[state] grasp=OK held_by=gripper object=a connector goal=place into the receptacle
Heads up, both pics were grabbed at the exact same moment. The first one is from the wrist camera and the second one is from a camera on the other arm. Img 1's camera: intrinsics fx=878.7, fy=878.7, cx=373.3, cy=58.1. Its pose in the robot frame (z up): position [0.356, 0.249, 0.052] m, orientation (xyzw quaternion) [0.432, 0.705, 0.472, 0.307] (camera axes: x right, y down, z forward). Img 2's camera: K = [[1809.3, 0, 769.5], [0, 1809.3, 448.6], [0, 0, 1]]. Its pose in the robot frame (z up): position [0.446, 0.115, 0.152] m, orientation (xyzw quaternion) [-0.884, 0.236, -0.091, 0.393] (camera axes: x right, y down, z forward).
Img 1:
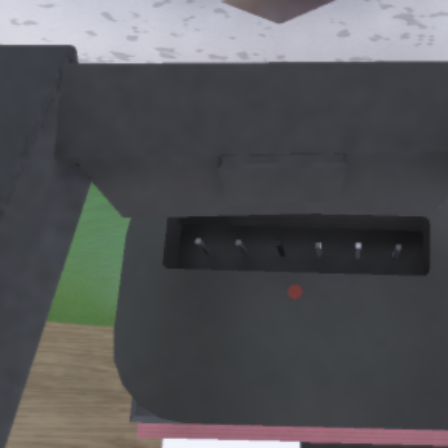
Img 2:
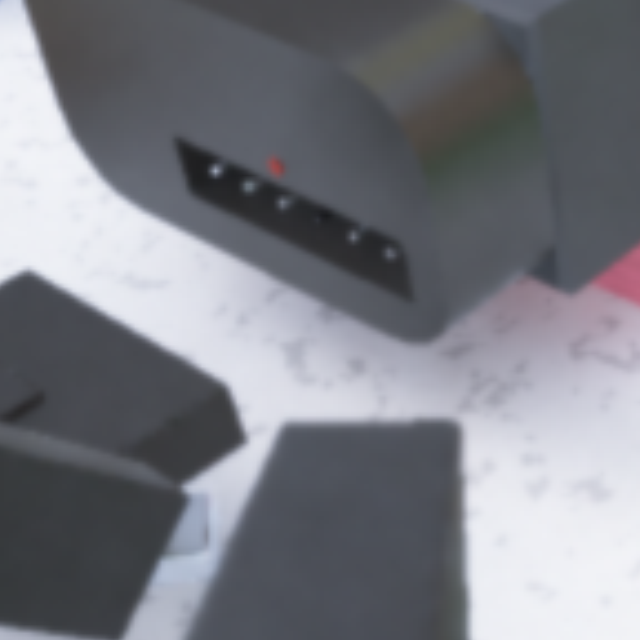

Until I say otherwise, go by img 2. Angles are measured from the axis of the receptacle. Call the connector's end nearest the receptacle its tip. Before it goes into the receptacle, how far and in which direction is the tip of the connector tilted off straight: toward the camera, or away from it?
2.8° toward the camera
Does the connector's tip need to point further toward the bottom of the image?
No
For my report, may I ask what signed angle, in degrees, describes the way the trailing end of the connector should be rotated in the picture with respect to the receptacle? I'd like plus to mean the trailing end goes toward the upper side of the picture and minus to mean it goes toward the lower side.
-2.3°
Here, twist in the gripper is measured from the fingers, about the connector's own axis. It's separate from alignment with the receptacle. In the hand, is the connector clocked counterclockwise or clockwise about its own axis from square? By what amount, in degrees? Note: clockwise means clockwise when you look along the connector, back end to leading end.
0.0 degrees
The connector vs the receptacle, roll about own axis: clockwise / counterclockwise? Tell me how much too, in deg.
Counterclockwise, 3.9 degrees
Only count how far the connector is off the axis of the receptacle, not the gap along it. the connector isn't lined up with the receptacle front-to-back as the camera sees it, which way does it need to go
forward, toward the camera
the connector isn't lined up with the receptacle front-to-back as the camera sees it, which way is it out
back, away from the camera
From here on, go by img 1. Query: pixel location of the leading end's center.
(283, 180)
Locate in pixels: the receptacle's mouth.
(297, 242)
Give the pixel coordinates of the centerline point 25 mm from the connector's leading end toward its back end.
(282, 120)
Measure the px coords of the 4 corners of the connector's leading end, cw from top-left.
(123, 150), (436, 144), (441, 210), (119, 218)
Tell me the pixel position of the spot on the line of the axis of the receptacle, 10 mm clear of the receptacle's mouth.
(294, 229)
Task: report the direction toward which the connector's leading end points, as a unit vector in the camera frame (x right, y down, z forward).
[-0.09, 0.36, 0.93]
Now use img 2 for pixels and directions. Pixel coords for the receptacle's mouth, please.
(290, 217)
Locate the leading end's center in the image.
(134, 351)
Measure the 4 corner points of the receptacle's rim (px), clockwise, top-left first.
(172, 134), (403, 243), (415, 305), (189, 194)
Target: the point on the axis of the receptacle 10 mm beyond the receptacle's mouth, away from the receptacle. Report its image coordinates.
(224, 259)
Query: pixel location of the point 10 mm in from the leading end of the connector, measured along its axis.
(56, 397)
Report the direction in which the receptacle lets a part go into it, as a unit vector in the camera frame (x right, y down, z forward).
[0.59, -0.55, 0.58]
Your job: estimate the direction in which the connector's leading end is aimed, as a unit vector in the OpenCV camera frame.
[0.64, -0.53, 0.55]
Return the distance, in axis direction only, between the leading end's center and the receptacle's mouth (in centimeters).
2.46 cm
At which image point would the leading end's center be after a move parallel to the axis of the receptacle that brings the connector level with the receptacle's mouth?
(300, 243)
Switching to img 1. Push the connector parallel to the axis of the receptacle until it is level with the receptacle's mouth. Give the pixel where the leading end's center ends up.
(294, 219)
